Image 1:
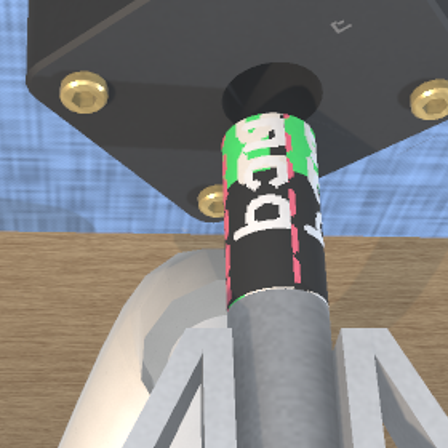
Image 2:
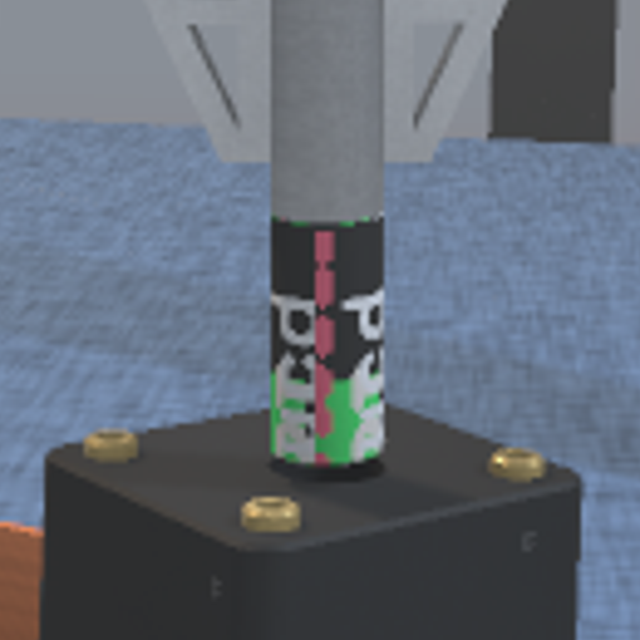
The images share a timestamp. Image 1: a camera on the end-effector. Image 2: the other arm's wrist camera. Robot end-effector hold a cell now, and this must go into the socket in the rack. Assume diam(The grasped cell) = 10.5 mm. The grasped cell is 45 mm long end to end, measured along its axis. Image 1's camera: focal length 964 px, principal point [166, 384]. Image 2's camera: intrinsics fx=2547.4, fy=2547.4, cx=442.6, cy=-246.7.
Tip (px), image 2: [326, 451]
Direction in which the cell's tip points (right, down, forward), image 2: [0.00, 1.00, 0.01]
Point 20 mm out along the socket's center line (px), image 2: [336, 254]
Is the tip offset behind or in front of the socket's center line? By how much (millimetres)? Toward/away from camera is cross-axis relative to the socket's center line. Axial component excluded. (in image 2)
4.1 mm in front
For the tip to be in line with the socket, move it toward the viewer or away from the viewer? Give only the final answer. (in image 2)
Away
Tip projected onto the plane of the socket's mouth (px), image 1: [266, 123]
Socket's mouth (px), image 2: [327, 466]
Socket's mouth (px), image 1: [272, 98]
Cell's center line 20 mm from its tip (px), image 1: [276, 295]
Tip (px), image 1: [268, 141]
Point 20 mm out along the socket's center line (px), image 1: [289, 252]
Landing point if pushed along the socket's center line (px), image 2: [325, 478]
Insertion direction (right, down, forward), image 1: [-0.04, -0.90, 0.42]
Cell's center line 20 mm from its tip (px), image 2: [326, 235]
